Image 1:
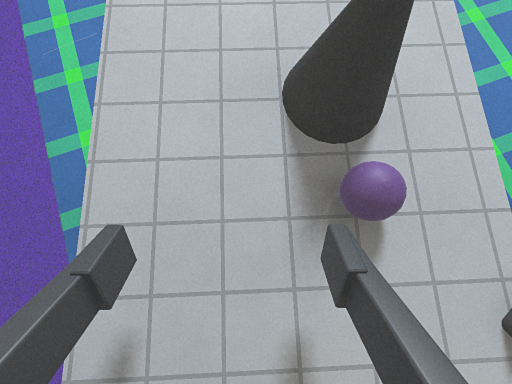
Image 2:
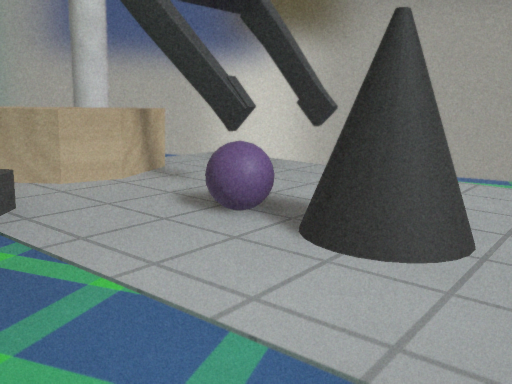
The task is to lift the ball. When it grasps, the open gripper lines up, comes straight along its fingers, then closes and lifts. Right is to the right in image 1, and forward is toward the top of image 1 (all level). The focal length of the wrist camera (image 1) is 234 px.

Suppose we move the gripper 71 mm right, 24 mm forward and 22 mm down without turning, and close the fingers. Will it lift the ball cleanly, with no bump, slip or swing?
Yes
